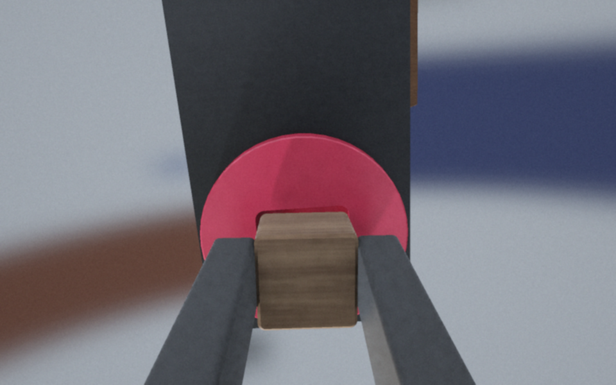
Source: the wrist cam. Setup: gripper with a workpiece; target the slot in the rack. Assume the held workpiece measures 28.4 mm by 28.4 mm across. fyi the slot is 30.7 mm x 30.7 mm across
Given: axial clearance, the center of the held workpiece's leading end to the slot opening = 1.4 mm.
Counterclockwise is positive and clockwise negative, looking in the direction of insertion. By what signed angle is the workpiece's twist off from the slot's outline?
-3°
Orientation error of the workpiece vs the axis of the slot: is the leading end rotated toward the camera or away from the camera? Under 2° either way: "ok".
away
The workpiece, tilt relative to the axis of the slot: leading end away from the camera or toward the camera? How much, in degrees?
4° away
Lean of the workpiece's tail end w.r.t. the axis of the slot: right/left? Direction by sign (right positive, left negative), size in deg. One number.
1
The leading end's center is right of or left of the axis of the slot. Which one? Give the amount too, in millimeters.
0.0 mm
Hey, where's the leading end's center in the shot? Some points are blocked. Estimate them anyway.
(304, 253)
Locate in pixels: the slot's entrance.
(304, 251)
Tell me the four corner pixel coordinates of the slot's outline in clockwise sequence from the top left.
(254, 211), (348, 204), (352, 289), (263, 295)
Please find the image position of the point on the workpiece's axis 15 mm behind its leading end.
(306, 271)
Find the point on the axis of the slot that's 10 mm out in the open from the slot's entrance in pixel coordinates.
(304, 265)
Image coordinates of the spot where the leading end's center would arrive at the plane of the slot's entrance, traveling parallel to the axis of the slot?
(304, 251)
